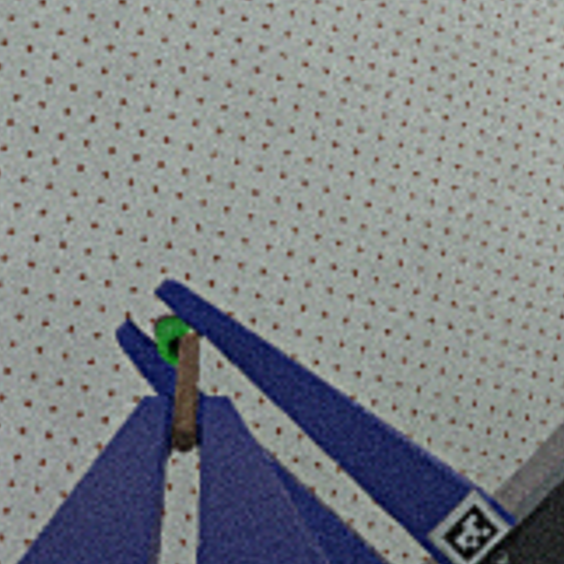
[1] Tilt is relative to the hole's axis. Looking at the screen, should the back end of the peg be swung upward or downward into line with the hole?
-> upward
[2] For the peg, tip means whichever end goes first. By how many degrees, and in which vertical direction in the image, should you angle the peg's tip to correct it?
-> 8° down
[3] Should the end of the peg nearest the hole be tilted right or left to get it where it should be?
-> left
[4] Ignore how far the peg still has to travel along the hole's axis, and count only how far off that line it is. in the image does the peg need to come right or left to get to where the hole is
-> left
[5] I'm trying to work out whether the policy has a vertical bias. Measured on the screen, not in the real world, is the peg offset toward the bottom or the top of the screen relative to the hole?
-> Top
